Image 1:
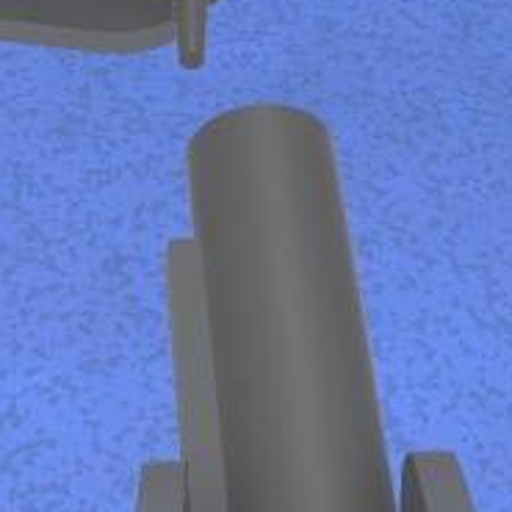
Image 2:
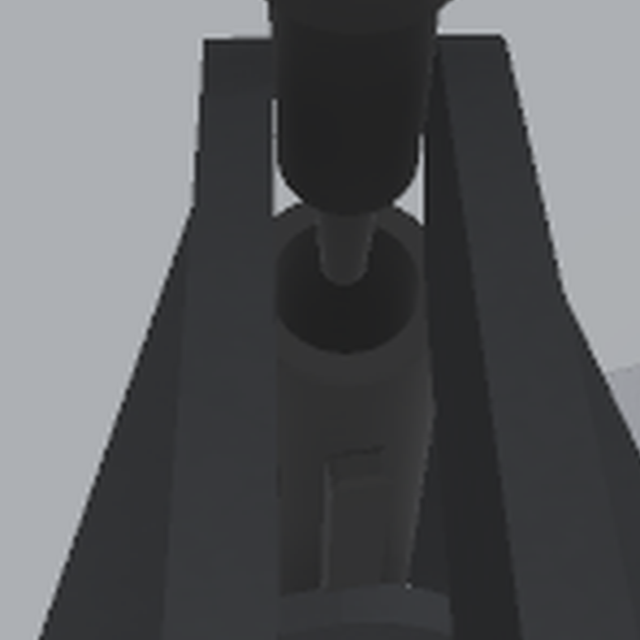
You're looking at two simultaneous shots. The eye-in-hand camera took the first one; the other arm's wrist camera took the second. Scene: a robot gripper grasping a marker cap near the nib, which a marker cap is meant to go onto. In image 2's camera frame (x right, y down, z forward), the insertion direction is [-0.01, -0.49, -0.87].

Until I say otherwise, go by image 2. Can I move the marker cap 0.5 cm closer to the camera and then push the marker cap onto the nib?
Not yet. Swing the marker cap's rear end 3.4 degrees closer to the camera, pivoting on its leading end. Then make that move, and push it straight on.
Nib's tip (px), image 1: (191, 61)
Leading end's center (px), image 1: (259, 151)
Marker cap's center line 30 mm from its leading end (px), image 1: (302, 468)
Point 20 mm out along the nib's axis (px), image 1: (195, 236)
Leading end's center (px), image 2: (345, 285)
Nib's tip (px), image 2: (343, 266)
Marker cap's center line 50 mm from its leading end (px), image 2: (330, 563)
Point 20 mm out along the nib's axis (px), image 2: (336, 434)
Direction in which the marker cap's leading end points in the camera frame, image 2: [-0.01, -0.44, -0.90]
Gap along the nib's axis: 1.2 cm
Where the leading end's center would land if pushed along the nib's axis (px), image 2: (349, 175)
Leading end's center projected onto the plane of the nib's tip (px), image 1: (253, 54)
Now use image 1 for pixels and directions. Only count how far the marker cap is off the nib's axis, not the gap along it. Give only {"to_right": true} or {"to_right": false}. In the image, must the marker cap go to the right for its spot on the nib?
{"to_right": false}
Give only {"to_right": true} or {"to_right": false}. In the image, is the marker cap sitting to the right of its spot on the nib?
{"to_right": true}
